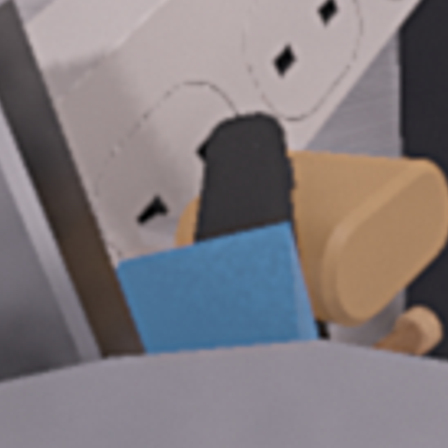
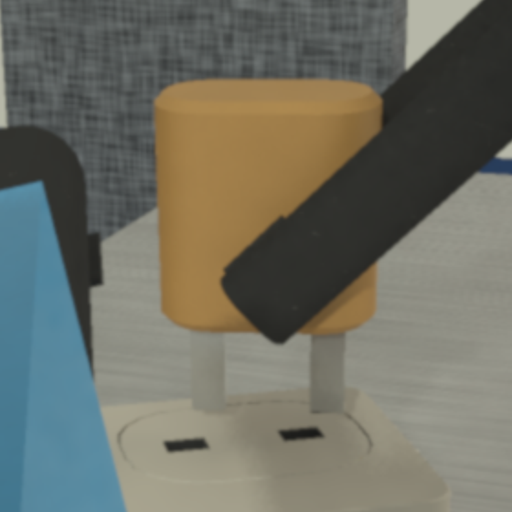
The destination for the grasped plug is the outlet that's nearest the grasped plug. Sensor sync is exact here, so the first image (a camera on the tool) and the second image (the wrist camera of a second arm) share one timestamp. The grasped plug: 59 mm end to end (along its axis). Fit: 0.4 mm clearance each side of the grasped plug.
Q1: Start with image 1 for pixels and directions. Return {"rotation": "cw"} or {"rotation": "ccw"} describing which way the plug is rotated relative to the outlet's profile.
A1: {"rotation": "cw"}
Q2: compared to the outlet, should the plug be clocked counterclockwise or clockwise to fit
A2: counterclockwise
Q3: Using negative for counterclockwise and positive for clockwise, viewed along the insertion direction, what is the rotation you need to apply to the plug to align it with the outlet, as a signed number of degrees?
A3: -18.6°
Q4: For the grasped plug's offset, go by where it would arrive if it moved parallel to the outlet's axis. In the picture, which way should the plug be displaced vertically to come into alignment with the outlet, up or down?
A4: Up
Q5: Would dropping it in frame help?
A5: No
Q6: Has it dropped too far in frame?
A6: Yes
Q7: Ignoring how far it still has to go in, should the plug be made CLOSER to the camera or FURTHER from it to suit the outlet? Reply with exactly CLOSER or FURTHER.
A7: FURTHER
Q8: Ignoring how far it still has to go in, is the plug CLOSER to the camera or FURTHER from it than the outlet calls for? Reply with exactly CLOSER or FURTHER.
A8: CLOSER
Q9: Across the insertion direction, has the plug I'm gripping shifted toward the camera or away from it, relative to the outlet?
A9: It has shifted toward the camera.
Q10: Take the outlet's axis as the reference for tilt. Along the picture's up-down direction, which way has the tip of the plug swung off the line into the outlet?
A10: Downward
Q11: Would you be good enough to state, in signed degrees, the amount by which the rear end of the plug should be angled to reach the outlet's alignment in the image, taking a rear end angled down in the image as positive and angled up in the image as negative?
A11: +1.9°
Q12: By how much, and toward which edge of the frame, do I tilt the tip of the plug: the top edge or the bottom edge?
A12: 1.9° toward the top edge
